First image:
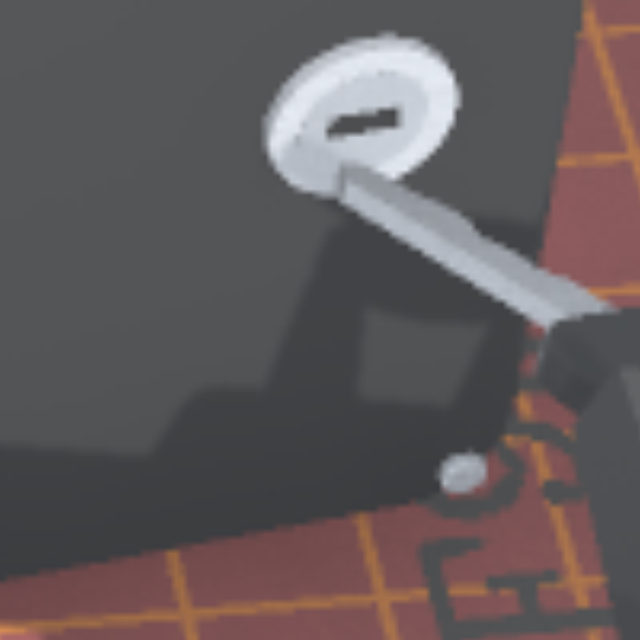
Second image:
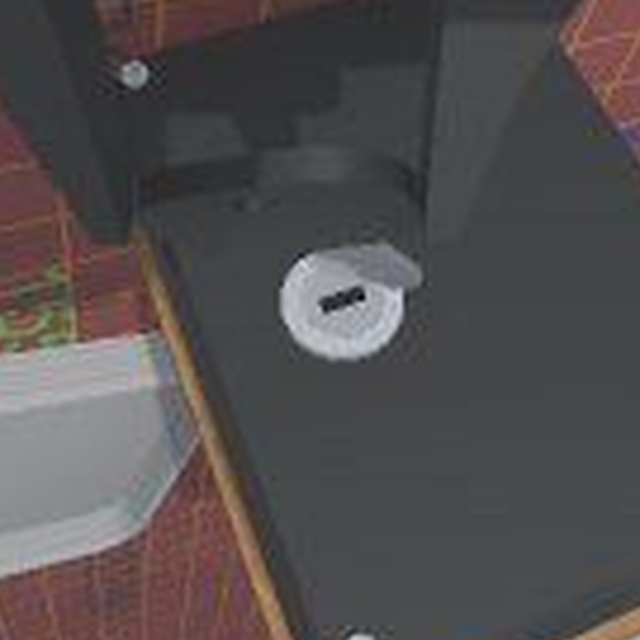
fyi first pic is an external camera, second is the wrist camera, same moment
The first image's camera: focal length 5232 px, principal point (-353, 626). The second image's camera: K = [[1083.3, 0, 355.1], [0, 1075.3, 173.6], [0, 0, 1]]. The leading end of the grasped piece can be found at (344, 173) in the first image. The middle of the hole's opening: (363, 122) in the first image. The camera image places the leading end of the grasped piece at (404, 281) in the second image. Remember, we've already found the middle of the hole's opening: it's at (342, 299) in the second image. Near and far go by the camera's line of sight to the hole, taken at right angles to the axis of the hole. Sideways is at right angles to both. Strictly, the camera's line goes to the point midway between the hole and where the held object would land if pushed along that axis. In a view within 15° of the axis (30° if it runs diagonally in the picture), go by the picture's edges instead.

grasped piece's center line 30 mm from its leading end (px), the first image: (593, 325)
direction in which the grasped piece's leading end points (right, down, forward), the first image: [-0.62, -0.49, 0.61]
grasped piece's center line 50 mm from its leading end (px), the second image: (262, 193)
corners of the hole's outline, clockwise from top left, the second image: (317, 299), (360, 284), (367, 299), (323, 315)
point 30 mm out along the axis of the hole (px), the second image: (348, 188)
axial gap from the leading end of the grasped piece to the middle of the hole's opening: 11.5 mm
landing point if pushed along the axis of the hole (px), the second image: (398, 318)
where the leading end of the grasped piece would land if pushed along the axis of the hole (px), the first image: (303, 87)
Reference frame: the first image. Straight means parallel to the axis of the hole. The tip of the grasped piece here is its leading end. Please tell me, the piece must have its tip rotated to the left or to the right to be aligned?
To the right.
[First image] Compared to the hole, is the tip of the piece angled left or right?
Left.
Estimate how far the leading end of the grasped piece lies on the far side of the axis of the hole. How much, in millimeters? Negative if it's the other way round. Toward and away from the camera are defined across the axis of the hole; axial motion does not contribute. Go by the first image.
-7.9
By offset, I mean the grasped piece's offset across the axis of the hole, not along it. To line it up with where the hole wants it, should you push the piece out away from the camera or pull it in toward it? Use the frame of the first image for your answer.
Push out
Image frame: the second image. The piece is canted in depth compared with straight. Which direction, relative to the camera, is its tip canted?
Away from the camera
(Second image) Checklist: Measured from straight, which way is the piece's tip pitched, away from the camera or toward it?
The tip is pitched 20° away from the camera.
